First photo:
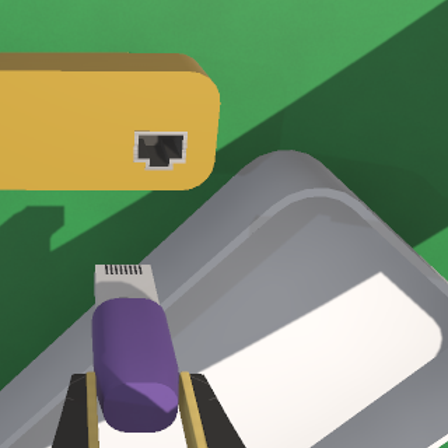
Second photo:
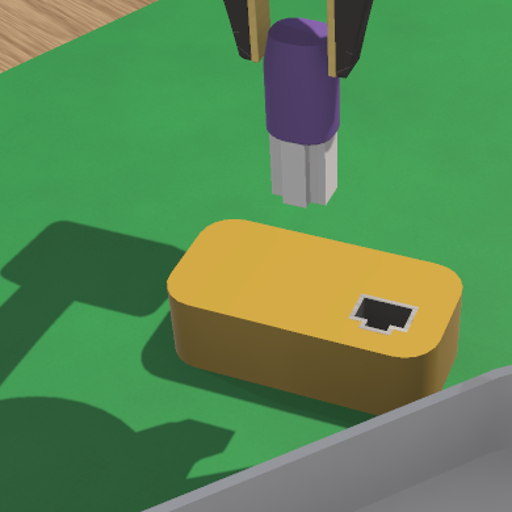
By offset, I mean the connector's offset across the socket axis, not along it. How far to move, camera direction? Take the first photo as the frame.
9 mm toward the camera.

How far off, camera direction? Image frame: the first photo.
9 mm too far from the camera.

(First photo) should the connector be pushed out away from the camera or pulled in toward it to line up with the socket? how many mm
pulled in toward the camera, 9 mm

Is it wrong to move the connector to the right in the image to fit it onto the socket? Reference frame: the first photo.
No

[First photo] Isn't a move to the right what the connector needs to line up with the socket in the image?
Yes
